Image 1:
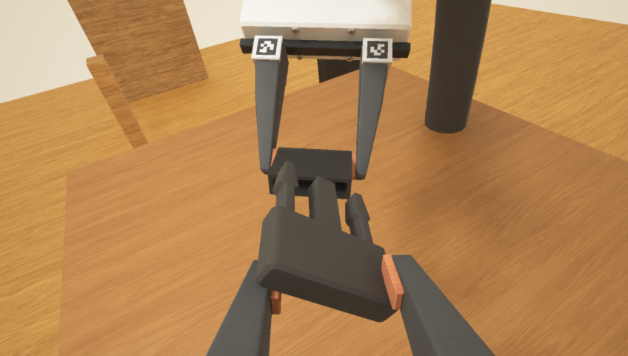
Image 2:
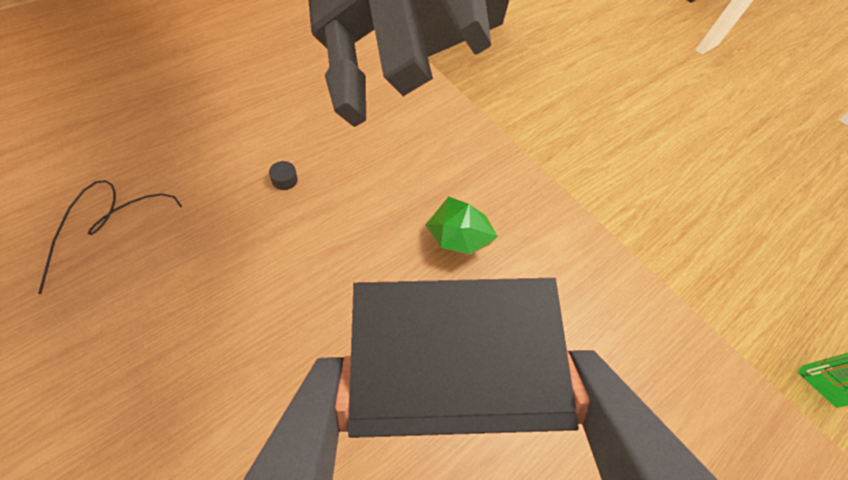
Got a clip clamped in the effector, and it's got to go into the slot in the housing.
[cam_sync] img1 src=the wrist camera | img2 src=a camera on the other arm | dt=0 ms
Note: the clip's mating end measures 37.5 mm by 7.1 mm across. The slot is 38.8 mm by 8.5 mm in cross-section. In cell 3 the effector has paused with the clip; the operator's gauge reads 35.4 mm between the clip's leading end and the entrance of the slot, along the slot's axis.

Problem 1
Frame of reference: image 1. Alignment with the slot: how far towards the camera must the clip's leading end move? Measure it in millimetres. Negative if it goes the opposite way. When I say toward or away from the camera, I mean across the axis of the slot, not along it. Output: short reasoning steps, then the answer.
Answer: Image 1: leading end at [321, 185], slot at [309, 187]
Image 2: leading end at [409, 79], slot at [453, 288]
Let g be the gap along the axis, d the offset away from image 1's camera, and s the offset to the right in image 1
s ≈ 5.0 mm
In image 1 it looks -1.6 mm out along the axis: 0.59 g + 0.81 d - 0.02 s = -1.6
In image 2 it looks 41.7 mm out along the axis: 0.96 g - 0.28 d - 0.01 s = 41.7
Solving: g = 35.4 mm, d = -27.7 mm
=> -27.7

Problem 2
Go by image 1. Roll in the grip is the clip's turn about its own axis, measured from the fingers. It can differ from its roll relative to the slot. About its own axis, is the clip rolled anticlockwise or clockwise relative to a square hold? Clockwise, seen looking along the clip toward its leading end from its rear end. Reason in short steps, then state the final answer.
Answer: Across its leading end, its midline runs from [281, 167] to [357, 201]
Square in the fingers, that would run from [276, 186] to [365, 184]
So it's rolled about 31° clockwise
=> clockwise

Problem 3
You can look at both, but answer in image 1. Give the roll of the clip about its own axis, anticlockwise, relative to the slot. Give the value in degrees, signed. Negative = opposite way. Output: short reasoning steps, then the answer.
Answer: Across its leading end, its midline runs from [281, 167] to [357, 201]
Matched to the slot, that would run from [276, 186] to [365, 184]
So it's rolled about 31° clockwise
=> -31

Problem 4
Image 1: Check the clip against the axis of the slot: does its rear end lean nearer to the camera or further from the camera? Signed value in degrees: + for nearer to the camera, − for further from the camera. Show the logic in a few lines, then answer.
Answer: If it were straight, the clip would be seen about 36° from end-on
It's seen about 39° from end-on
Its rear end leans 39 - 36 = 3° further from the camera, so its leading end points nearer to the camera
=> -3

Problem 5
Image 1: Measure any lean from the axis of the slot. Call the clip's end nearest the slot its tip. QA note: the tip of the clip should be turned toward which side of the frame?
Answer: Right

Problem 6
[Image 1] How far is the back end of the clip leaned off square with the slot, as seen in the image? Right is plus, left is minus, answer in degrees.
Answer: 9°

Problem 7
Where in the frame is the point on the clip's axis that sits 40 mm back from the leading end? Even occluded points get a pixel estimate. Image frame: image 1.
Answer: [330, 273]

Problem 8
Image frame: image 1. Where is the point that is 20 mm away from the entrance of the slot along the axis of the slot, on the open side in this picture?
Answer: [304, 212]

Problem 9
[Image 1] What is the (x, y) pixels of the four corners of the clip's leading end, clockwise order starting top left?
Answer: [286, 160], [362, 195], [351, 207], [277, 174]

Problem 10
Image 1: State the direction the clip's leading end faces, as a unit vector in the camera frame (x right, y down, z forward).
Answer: [-0.04, -0.61, 0.79]

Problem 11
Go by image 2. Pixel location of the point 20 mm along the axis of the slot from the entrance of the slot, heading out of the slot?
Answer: [448, 208]

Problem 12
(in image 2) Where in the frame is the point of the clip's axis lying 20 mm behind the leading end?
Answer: [394, 13]

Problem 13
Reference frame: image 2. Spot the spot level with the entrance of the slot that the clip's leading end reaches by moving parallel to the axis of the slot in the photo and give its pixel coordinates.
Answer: [412, 243]

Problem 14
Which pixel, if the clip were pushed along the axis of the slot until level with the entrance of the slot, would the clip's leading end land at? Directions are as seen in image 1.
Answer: [327, 141]
